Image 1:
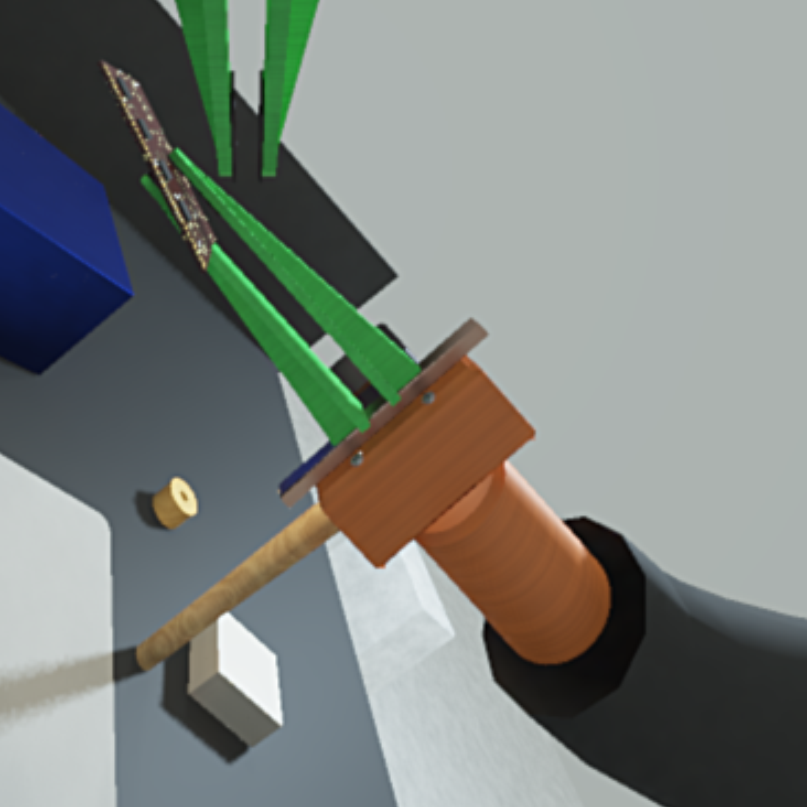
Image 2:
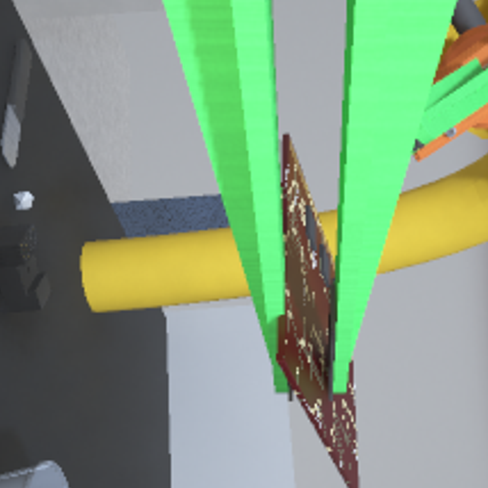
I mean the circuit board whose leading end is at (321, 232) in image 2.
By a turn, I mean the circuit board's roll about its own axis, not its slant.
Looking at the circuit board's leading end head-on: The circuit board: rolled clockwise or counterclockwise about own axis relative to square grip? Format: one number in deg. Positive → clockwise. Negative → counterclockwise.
15.5
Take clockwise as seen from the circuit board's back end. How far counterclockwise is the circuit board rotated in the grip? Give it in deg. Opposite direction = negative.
15.5
